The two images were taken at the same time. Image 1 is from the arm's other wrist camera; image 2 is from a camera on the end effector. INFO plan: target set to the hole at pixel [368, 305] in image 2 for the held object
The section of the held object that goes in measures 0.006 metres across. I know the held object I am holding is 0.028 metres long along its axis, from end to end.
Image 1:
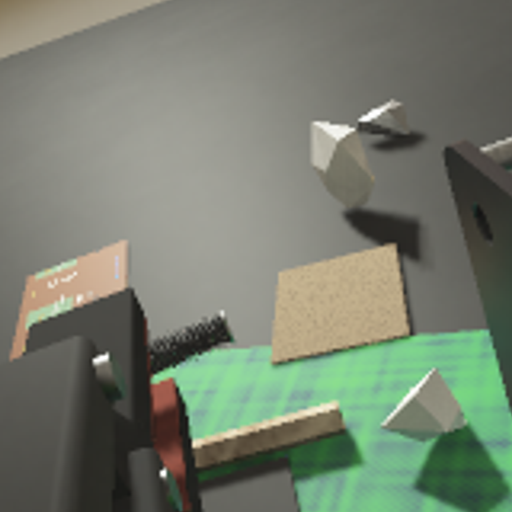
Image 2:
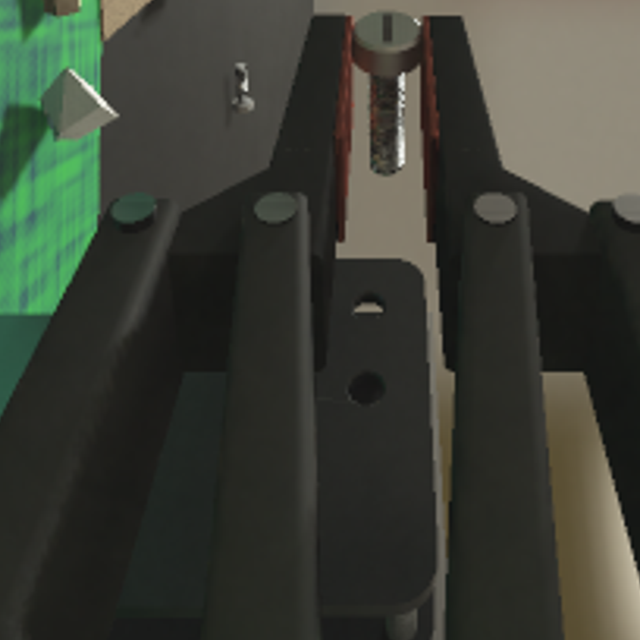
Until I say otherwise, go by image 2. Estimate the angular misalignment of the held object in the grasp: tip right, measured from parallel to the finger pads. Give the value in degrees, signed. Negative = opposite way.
0

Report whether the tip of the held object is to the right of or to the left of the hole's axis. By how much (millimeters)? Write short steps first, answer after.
Tip at (386, 165), hole at (368, 305)
Gap along the axis ≈ 43.6 mm
Pushed straight in, it lands at (385, 344)
Its miss has a component of 17.0 px right
Scale that way ≈ 4.96 px/mm
Offset = 17.0 / 4.96 = 3.4 mm
Final answer: 3.4 mm right

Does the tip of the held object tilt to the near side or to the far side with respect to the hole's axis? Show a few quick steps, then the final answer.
If it were straight, the held object would be seen about 51° from end-on
It's seen about 47° from end-on
Its rear end leans 51 - 47 = 4° to the near side, so its tip points to the far side
Final answer: Far side

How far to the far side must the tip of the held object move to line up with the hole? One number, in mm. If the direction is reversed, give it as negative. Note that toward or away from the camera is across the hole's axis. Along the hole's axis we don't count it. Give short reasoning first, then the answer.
Image 2: tip at (386, 165), hole at (368, 305)
Image 1: tip at (228, 326), hole at (482, 224)
Let g be the gap along the axis, d the offset away from image 2's camera, and s the offset to the right in image 2
s ≈ 3.4 mm
In image 2 it looks 22.5 mm out along the axis: 0.68 g + 0.74 d - 0.01 s = 22.5
In image 1 it looks 40.0 mm out along the axis: 0.97 g + 0.21 d - 0.11 s = 40.0
Solving: g = 43.7 mm, d = -9.7 mm
Final answer: 9.7
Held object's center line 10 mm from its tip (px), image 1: (170, 350)
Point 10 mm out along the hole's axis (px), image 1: (422, 246)
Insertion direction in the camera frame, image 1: [0.92, -0.35, -0.14]
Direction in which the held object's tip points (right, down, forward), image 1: [0.92, -0.38, -0.08]
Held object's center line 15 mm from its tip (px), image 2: (387, 96)
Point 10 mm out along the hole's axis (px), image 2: (368, 269)
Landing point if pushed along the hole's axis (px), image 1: (502, 228)

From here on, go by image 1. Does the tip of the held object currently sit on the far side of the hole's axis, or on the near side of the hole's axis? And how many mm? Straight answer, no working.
9.9 mm to the near side
